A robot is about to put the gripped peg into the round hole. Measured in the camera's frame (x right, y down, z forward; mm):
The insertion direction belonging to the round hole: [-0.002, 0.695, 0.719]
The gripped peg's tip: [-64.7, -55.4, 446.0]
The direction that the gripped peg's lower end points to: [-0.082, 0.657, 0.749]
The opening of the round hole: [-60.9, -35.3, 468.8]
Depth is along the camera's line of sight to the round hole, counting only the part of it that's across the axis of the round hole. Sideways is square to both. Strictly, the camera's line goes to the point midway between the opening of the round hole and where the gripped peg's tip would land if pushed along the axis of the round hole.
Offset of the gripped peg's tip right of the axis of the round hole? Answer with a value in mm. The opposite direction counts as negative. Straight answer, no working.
-4.1

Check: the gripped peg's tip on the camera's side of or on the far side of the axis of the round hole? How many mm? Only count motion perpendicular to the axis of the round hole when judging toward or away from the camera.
Camera's side, 0.6 mm

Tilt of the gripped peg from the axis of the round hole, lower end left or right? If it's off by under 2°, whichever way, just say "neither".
Left

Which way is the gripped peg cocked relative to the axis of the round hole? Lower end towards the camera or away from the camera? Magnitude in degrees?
Away, 3.5°
